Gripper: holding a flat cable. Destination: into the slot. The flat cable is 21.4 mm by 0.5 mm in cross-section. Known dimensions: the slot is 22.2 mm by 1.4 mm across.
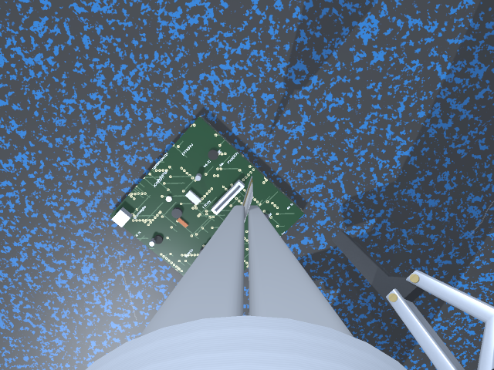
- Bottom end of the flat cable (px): [246, 193]
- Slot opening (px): [227, 198]
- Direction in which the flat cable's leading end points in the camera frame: [0.00, -0.33, 0.94]
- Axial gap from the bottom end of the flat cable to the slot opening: 27.6 mm
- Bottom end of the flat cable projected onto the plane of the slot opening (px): [246, 180]
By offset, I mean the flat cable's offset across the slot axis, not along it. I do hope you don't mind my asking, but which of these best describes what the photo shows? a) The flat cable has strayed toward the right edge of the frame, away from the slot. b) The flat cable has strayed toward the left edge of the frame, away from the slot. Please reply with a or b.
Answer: a
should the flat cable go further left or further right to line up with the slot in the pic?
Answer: further left
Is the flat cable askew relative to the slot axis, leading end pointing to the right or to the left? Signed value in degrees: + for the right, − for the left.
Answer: -1
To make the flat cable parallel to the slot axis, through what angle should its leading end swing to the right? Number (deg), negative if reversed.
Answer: +1
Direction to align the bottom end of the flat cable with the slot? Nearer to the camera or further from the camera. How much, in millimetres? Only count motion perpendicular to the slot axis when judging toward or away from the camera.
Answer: Further, 12.9 mm
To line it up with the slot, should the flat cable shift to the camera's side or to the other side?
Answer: the other side
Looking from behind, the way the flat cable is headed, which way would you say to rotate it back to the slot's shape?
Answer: Clockwise.
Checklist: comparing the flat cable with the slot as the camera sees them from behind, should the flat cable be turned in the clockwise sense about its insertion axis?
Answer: Yes
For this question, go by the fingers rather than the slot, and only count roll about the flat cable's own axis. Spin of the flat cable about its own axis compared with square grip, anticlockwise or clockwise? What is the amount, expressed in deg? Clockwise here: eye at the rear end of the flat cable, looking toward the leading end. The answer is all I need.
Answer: Clockwise, 17 degrees
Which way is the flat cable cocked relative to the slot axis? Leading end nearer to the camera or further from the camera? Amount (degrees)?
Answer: Nearer, 3 degrees
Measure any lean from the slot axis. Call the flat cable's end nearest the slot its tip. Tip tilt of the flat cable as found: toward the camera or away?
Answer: As found, the tip is tilted 3° toward the camera.
